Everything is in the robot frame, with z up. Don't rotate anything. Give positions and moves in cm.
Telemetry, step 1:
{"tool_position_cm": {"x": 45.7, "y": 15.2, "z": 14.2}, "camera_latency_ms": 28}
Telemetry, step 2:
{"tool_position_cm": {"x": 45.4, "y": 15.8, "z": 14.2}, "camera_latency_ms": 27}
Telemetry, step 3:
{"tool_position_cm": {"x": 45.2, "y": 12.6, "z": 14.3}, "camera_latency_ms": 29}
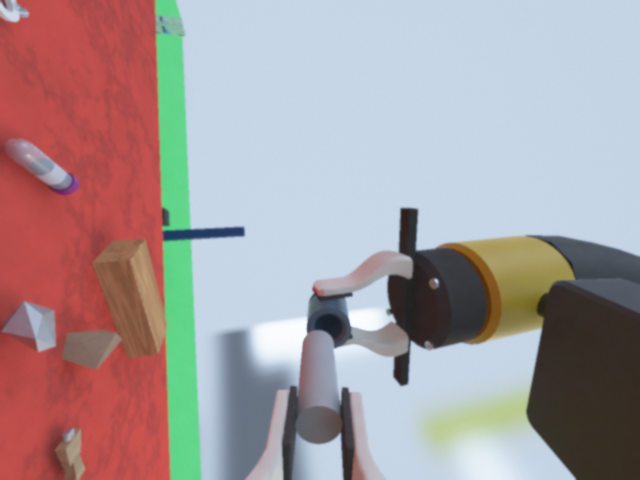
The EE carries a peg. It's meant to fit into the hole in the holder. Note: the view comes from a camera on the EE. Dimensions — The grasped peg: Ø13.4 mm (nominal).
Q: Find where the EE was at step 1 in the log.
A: {"x": 45.7, "y": 15.2, "z": 14.2}
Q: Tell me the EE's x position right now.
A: 45.2
